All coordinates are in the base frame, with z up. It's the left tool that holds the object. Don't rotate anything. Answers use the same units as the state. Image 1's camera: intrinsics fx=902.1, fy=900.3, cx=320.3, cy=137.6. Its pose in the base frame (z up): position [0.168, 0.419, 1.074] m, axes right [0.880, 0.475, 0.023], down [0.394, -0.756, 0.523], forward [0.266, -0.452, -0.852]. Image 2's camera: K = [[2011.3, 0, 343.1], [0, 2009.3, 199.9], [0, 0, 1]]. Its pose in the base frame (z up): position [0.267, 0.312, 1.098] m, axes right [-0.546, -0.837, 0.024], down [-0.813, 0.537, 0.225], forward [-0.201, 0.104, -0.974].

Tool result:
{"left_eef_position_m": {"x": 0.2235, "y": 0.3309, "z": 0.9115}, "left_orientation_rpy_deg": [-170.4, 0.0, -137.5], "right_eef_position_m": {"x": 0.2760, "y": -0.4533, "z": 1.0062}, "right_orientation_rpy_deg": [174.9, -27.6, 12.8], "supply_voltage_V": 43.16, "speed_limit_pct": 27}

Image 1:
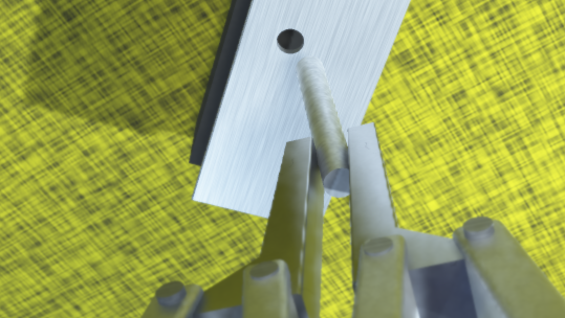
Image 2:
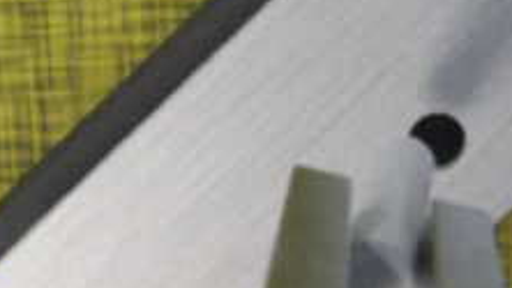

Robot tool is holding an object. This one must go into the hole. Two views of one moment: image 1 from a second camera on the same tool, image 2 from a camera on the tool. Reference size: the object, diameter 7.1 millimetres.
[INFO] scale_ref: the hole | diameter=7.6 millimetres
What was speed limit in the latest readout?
27%
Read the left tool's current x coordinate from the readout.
0.2235
